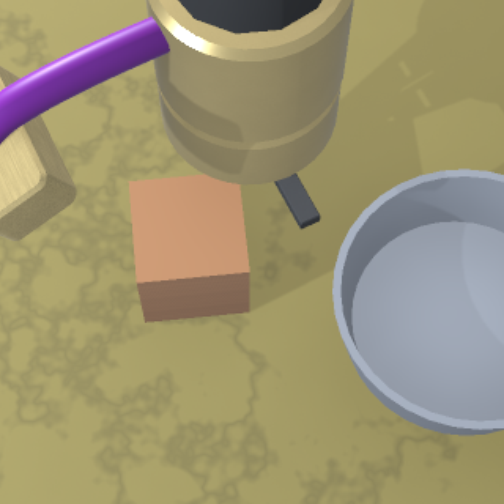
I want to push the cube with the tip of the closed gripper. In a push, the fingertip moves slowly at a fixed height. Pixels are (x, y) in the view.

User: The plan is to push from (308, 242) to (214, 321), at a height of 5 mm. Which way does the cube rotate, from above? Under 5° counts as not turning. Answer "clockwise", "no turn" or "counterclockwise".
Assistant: clockwise
